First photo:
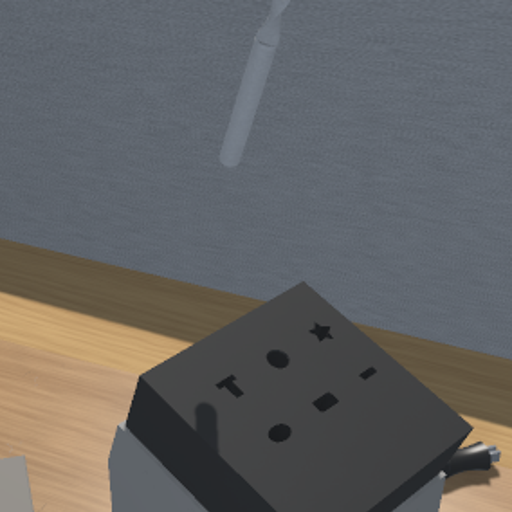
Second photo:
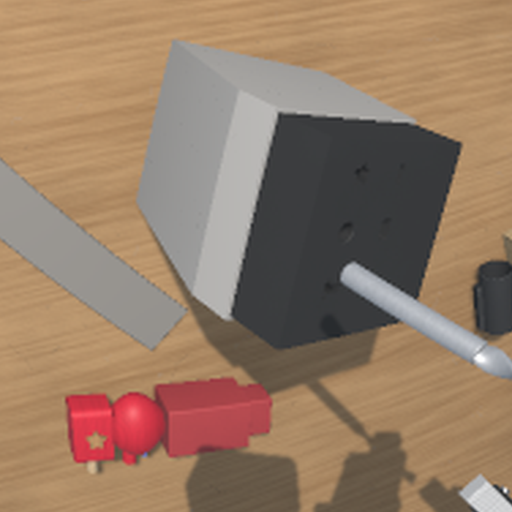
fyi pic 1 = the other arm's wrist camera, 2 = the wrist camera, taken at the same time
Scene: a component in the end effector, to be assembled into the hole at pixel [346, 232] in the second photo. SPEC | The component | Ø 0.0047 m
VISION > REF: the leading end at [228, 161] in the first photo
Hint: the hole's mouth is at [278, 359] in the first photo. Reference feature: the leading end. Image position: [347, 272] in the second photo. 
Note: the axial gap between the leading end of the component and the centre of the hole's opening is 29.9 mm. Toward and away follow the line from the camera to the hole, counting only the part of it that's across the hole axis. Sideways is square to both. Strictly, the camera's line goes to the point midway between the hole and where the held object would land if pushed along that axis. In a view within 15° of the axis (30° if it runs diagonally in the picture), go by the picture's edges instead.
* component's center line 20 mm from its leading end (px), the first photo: [251, 87]
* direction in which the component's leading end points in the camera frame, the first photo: [-0.14, 0.52, 0.84]
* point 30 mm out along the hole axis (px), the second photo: [441, 282]
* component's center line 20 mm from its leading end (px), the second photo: [429, 323]
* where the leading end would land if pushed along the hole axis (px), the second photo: [248, 212]
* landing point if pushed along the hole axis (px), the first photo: [197, 258]
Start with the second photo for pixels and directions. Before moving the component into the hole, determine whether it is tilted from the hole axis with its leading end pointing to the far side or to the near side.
near side
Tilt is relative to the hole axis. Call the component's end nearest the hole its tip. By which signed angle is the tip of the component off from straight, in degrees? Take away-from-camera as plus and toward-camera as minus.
-4°
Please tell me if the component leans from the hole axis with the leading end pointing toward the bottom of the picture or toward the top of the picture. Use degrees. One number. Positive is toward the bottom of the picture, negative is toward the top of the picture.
-3
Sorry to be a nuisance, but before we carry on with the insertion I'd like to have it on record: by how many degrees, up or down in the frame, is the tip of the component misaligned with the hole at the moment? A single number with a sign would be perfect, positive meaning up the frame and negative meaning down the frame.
+3°
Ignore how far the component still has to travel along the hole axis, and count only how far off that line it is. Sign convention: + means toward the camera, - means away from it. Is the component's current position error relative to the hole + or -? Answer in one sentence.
The error is +.
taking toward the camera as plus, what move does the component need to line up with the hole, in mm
-33.9 mm
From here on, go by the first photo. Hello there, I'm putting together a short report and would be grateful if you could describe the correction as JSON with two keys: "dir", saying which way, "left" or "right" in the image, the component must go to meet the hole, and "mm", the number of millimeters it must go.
{"dir": "right", "mm": 26.3}
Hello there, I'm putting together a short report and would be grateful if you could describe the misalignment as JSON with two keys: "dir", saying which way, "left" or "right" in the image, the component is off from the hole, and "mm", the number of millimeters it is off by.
{"dir": "left", "mm": 26.3}
